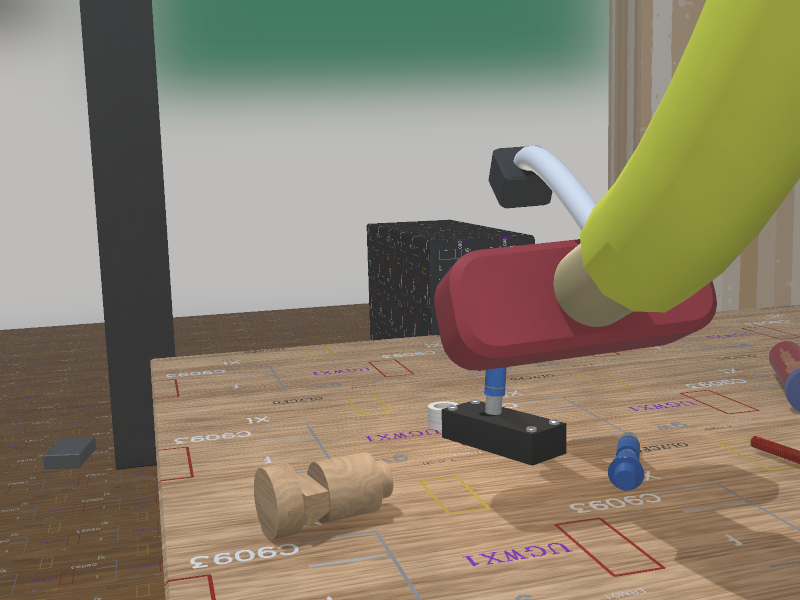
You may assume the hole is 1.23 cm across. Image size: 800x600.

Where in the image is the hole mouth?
(488, 413)
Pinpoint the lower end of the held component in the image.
(493, 412)
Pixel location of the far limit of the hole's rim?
(488, 411)
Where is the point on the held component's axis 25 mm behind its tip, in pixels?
(495, 376)
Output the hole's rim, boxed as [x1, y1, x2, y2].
[479, 411, 497, 416]
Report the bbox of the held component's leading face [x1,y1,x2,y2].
[485, 410, 500, 414]
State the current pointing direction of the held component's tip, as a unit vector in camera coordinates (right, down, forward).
[-0.05, 0.99, 0.13]
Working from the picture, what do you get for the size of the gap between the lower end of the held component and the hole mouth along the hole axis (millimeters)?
1.1 mm
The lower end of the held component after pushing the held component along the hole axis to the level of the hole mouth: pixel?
(493, 414)
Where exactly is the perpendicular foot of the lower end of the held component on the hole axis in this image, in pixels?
(488, 412)
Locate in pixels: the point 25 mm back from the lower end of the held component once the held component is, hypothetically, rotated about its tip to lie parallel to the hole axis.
(492, 377)
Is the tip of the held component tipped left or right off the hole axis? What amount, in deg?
Left, 4 degrees
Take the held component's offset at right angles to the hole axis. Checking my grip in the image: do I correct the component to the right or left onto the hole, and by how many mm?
Left, 3.5 mm
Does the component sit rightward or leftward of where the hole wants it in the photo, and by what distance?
Rightward, 3.5 mm
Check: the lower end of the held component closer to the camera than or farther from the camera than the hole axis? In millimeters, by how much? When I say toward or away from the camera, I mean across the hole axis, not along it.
Unclear from this view: somewhere between 7.0 mm closer and 4.0 mm farther. I'd look again from closer, or from another side.
